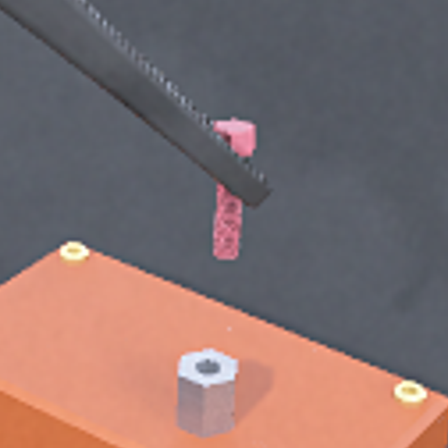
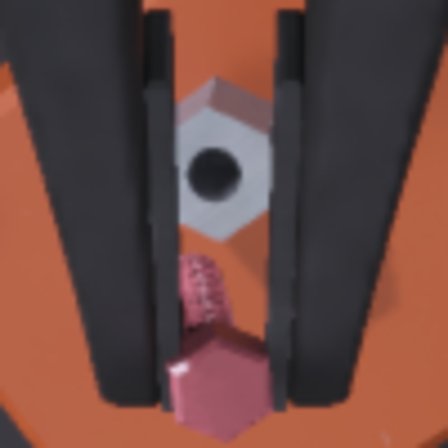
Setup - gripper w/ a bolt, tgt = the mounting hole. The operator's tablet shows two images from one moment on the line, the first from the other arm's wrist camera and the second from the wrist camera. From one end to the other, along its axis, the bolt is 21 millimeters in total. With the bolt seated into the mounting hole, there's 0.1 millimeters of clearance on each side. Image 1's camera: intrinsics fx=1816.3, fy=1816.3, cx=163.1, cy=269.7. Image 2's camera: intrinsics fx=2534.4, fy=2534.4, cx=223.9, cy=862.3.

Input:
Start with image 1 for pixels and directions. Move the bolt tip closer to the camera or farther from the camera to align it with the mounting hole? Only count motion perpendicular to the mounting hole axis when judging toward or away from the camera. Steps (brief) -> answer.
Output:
Image 1: tip at (226, 254), mounting hole at (207, 367)
Image 2: tip at (194, 279), mounting hole at (214, 175)
Let g be the gap along the axis, d the offset away from image 1's camera, and s the offset to the right in image 1
s ≈ 1.9 mm
In image 1 it looks 17.5 mm out along the axis: 0.82 g + 0.57 d = 17.5
In image 2 it looks 0.5 mm across the axis (right is positive): 0.99 d - 0.11 s = 0.5
Solving: g = 20.8 mm, d = 0.7 mm
Final answer: closer

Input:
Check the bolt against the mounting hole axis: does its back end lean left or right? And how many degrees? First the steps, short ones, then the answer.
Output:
Tip at (226, 254)
20 mm back along its center line: (233, 130)
If it were straight, that would be at (232, 139)
The difference has a component of 0.1 px left
At about 6.71 px/mm, that's 0.1 / 6.71 = 0.0 mm
Its back end leans asin(0.0 / 20) = 0° that way
Final answer: 0 degrees

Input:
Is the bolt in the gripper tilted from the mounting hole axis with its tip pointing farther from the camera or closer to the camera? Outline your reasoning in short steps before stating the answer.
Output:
If it were straight, the bolt would be seen about 59° from end-on
It's seen about 69° from end-on
Its back end leans 69 - 59 = 10° farther from the camera, so its tip points closer to the camera
Final answer: closer

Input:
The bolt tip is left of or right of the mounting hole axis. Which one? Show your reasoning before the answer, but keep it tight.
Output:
Tip at (226, 254), mounting hole at (207, 367)
Gap along the axis ≈ 20.9 mm
Pushed straight in, it lands at (219, 365)
Its miss has a component of 11.6 px right
Scale that way ≈ 6.26 px/mm
Offset = 11.6 / 6.26 = 1.9 mm
Final answer: right
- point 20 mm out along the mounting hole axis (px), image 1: (213, 260)
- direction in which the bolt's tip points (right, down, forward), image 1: [-0.04, 0.93, 0.37]
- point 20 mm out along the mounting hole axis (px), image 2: (194, 247)
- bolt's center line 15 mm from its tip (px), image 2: (214, 359)
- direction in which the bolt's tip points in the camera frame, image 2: [-0.10, -0.54, 0.83]
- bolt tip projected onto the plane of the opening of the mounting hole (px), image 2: (214, 201)

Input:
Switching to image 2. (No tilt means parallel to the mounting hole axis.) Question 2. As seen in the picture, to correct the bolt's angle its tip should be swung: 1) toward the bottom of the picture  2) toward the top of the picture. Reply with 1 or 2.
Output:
1
